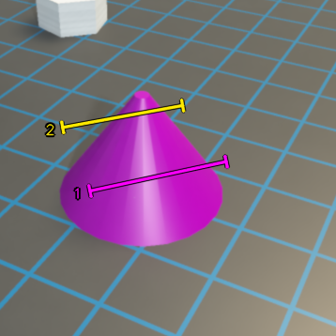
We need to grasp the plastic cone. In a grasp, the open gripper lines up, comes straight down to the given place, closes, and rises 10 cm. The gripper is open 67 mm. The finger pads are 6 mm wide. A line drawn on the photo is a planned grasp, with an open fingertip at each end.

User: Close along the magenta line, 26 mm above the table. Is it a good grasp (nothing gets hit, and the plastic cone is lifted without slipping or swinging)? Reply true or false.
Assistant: false
